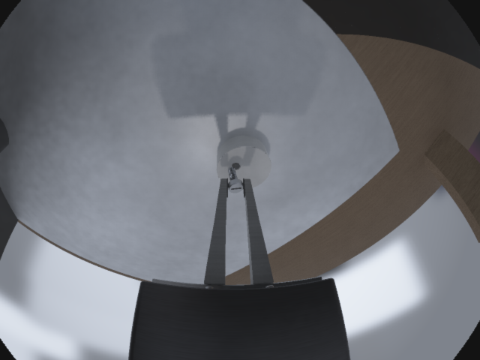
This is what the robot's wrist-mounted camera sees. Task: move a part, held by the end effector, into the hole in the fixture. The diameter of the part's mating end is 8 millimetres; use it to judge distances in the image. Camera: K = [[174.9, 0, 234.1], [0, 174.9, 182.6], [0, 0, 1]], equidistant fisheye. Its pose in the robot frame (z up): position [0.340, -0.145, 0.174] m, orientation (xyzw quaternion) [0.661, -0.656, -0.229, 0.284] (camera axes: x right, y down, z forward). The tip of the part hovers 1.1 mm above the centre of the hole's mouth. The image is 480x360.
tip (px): [231, 169]
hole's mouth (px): [235, 166]
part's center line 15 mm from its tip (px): [233, 179]
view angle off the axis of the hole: 38°
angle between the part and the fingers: 12°
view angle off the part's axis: 44°
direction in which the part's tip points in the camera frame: [-0.19, -0.72, 0.67]
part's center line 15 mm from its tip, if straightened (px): [232, 178]
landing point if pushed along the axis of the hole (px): [231, 168]
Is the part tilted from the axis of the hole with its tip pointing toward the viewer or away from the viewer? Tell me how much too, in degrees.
toward, 5°
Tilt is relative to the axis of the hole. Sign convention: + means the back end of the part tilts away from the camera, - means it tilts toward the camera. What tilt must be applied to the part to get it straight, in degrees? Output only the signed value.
-5
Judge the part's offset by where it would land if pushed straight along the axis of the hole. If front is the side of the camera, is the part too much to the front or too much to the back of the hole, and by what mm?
Too much to the back, 2.6 mm.
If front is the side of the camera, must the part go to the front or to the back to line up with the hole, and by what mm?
To the front, 2.6 mm.
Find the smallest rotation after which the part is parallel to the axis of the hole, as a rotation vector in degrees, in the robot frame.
[-7, 4, 0]
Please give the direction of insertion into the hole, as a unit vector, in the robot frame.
[0.00, 0.00, -1.00]
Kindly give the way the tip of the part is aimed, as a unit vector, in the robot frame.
[0.07, 0.12, -0.99]
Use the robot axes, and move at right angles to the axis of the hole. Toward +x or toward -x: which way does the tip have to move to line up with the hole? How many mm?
+x, 3.2 mm
